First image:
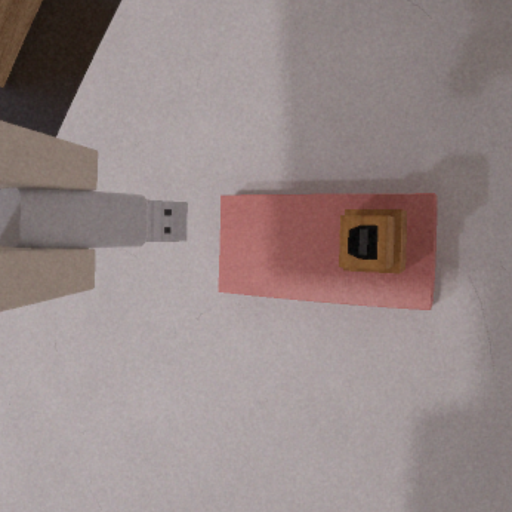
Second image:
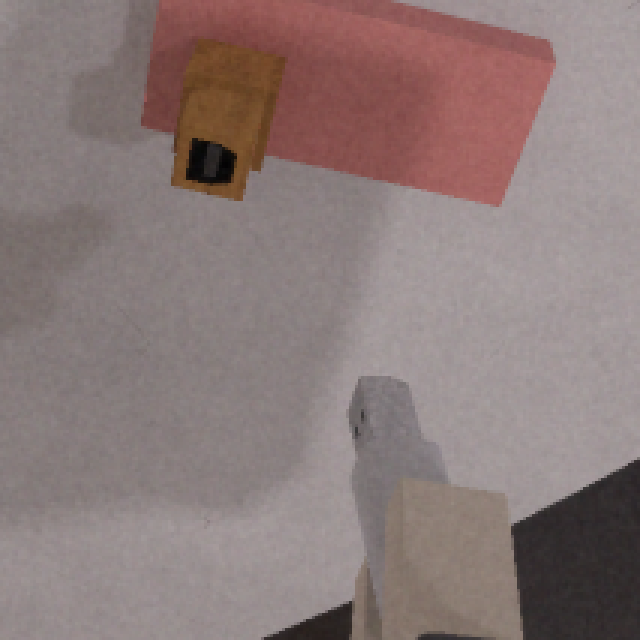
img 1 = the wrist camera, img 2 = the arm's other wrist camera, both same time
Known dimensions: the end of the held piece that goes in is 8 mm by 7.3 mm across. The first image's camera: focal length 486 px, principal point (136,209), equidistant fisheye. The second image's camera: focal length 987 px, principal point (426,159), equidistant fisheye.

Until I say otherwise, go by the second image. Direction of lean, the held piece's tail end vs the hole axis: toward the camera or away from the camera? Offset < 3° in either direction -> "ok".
ok

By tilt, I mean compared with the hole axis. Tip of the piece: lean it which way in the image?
Right

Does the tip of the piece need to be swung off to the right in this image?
Yes.

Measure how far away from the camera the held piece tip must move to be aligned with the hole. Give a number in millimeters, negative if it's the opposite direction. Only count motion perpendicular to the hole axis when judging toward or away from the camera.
-6.2

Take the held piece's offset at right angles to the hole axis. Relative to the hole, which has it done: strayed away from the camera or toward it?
away

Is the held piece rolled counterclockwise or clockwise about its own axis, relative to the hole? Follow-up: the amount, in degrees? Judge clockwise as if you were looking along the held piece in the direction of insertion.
0.0°

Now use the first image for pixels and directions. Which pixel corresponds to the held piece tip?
(176,221)

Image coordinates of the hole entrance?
(362,242)

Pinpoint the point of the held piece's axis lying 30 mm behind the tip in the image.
(49,218)

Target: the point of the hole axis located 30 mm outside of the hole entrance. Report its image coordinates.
(331,246)

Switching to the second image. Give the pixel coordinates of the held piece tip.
(377,393)

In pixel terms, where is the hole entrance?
(211,164)

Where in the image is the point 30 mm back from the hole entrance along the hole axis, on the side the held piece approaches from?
(177,281)

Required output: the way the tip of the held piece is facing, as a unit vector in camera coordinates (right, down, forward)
[-0.22, -0.59, 0.78]

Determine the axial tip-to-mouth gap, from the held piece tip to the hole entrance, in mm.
39.8 mm

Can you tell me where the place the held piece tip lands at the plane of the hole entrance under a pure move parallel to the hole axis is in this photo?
(384,223)

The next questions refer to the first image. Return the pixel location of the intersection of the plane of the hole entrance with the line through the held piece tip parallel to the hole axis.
(255,223)

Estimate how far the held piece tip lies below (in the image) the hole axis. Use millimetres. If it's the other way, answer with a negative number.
-5.7

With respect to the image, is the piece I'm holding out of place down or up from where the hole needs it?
up
